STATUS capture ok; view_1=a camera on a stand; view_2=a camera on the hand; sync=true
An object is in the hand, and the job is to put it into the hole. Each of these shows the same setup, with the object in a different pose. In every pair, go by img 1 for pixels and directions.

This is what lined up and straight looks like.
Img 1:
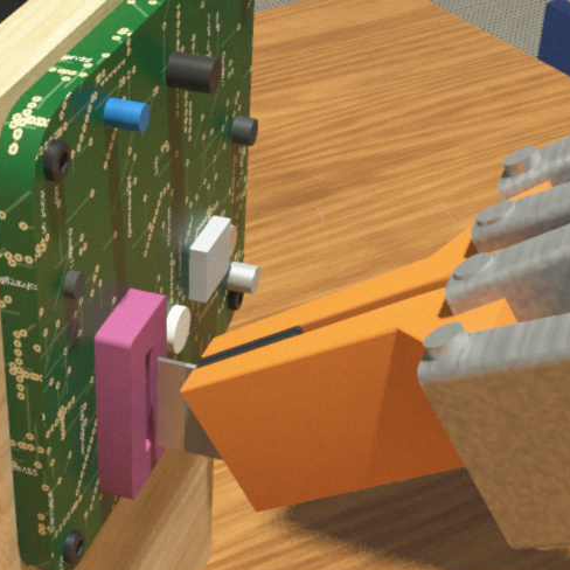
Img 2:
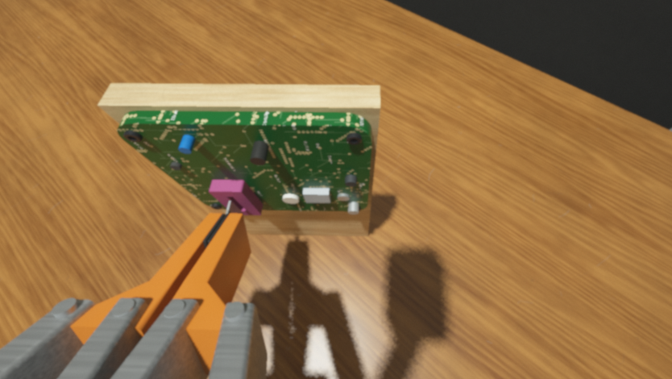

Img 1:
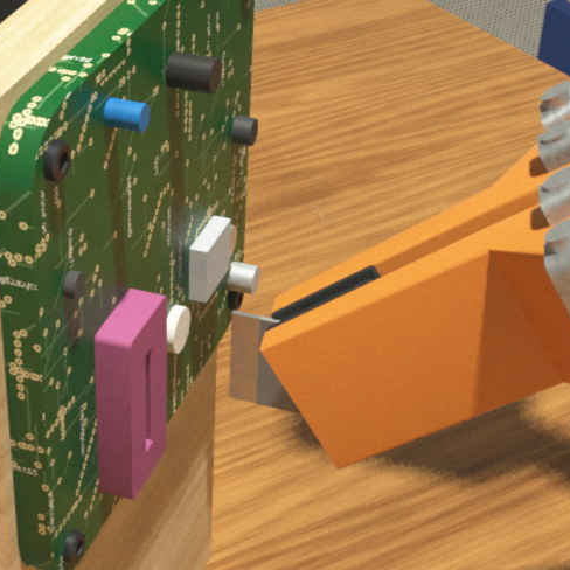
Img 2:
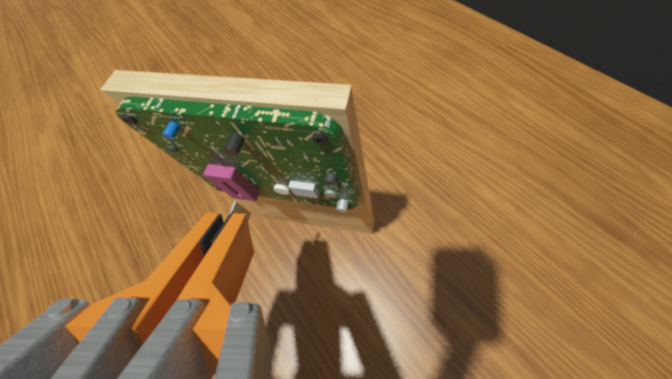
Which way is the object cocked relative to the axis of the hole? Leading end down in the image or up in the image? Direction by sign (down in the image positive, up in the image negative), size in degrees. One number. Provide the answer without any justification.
0
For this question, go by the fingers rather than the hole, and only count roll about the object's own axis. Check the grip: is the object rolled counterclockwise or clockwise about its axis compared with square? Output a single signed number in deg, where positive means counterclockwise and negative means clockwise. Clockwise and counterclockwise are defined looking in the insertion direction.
6
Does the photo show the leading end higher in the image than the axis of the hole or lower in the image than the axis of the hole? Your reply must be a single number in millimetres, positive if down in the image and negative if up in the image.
-8.5
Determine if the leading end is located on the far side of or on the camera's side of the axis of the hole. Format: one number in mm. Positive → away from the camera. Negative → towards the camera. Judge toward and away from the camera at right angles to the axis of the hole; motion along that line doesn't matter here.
6.5
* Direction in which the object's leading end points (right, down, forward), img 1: [-0.94, -0.22, 0.28]

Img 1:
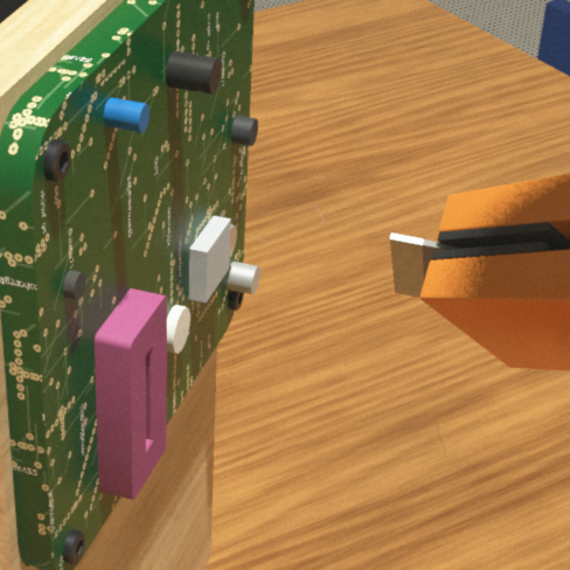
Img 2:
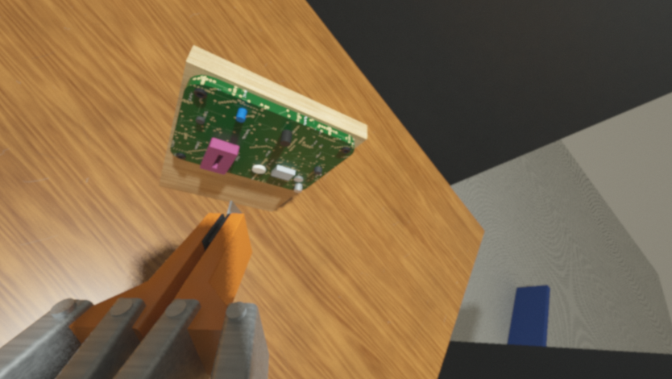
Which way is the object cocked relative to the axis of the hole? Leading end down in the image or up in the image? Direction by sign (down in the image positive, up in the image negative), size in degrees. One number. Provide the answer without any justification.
0
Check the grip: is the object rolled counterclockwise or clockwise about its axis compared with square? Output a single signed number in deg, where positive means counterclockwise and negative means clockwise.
-4
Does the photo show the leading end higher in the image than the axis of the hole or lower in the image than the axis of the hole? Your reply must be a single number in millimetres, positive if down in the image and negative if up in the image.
-23.9
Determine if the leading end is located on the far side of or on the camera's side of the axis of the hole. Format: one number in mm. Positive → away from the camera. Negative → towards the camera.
-4.7
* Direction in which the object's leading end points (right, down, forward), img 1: [-0.94, -0.22, 0.28]

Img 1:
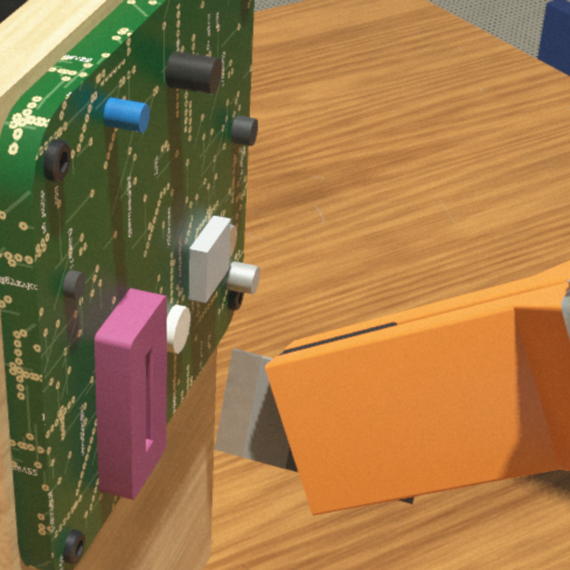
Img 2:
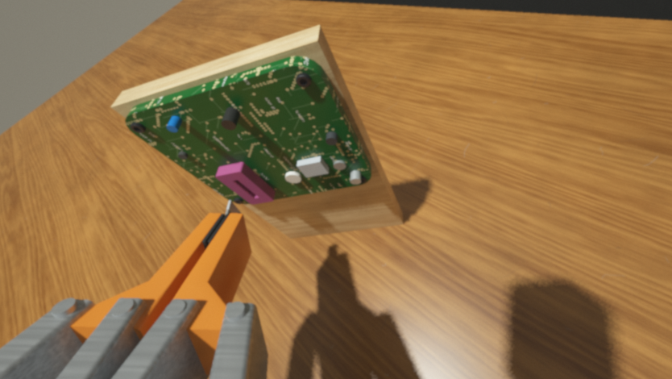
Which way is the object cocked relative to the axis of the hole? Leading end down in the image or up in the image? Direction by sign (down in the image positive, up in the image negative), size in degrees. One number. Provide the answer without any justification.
-2
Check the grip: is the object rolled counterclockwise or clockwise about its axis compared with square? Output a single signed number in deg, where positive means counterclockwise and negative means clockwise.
0
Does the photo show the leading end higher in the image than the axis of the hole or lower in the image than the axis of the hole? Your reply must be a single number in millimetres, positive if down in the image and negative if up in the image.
-2.3
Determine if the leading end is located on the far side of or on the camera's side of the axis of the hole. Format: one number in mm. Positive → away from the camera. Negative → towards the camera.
-1.8
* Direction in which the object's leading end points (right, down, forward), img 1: [-0.93, -0.26, 0.25]

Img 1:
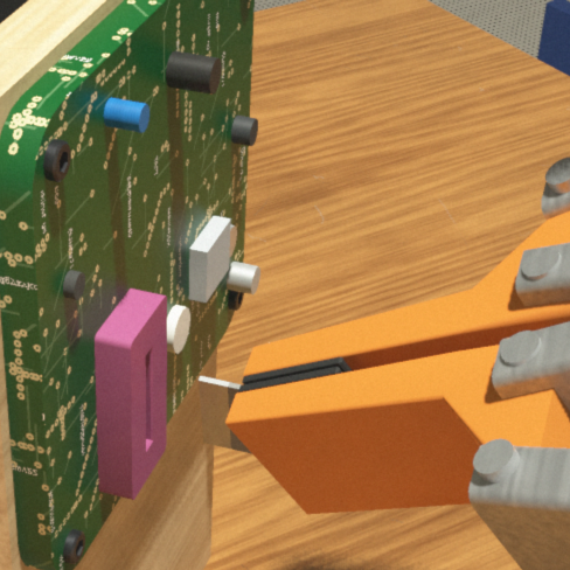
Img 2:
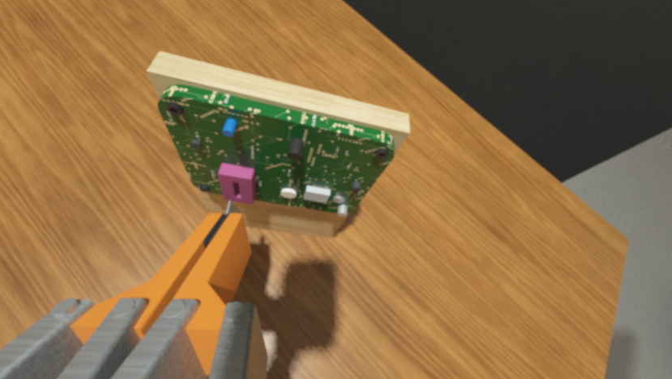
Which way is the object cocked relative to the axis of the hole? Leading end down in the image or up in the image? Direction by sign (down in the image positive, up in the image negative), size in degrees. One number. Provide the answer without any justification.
1
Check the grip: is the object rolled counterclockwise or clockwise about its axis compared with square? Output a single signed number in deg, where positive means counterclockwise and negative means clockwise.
0
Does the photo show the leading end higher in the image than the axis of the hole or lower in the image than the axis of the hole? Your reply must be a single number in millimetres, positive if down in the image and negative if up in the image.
-0.2
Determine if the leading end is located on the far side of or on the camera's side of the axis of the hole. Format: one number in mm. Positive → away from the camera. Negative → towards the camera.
1.9
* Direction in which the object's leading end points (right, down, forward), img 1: [-0.95, -0.22, 0.23]
